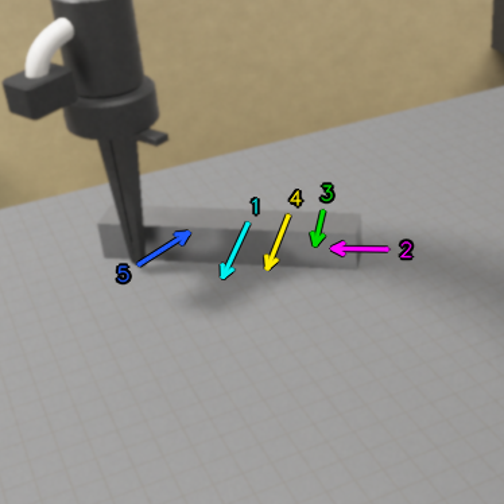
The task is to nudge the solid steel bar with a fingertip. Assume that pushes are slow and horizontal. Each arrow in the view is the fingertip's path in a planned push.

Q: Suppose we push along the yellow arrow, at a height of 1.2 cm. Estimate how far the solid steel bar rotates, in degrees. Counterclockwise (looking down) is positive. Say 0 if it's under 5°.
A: -30

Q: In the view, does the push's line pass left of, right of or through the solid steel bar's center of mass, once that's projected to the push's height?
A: Right of it

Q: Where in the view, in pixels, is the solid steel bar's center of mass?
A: (230, 236)

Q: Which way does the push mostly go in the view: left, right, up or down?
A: down

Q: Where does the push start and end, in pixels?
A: From (288, 215) to (267, 268)
